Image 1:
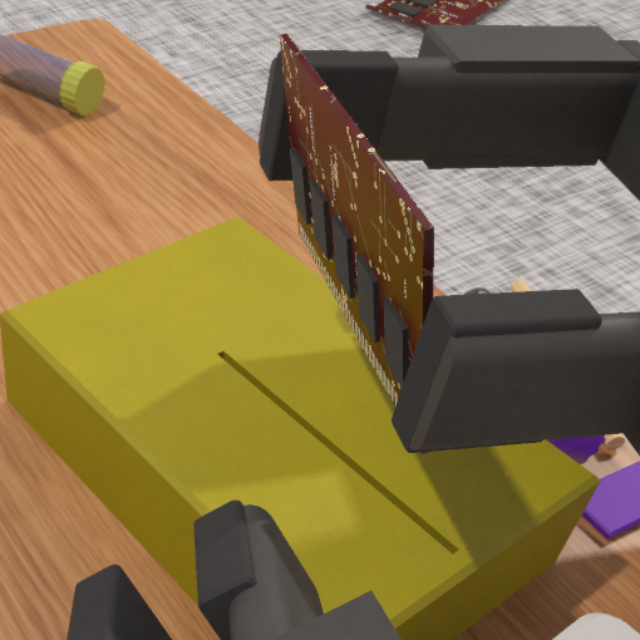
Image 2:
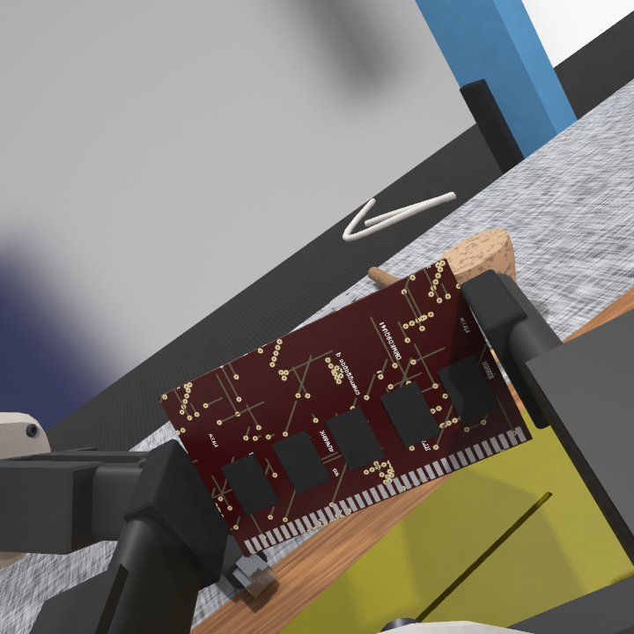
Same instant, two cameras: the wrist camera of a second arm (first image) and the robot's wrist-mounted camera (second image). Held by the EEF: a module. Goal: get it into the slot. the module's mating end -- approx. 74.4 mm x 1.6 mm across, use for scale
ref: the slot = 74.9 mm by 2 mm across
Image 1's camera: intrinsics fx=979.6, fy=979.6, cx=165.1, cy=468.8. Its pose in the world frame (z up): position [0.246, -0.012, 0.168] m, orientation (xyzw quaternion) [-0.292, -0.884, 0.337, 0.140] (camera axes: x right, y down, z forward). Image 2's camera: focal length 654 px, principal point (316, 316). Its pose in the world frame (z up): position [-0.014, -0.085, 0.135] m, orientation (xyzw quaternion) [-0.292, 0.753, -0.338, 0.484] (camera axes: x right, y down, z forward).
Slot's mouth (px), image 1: (327, 443)
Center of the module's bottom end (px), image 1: (356, 328)
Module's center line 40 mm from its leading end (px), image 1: (345, 142)
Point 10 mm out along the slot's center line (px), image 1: (335, 410)
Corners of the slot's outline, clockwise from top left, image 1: (220, 356), (226, 353), (455, 546), (448, 550)
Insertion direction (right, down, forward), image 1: [-0.05, 0.68, 0.73]
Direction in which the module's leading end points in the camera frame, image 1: [0.18, 0.69, 0.70]
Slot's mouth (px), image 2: (447, 591)
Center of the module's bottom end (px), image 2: (382, 499)
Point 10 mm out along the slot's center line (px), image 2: (428, 564)
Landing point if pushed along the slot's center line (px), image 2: (447, 591)
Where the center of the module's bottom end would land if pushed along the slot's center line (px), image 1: (327, 443)
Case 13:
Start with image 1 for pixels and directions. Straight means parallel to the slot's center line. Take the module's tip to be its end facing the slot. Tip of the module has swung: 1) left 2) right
2
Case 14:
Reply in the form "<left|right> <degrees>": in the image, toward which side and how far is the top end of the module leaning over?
left 13
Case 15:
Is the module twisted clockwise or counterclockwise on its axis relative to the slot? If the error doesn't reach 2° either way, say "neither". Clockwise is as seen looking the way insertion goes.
Clockwise
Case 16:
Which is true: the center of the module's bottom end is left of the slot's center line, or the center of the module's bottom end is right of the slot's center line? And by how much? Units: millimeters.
0.0 mm
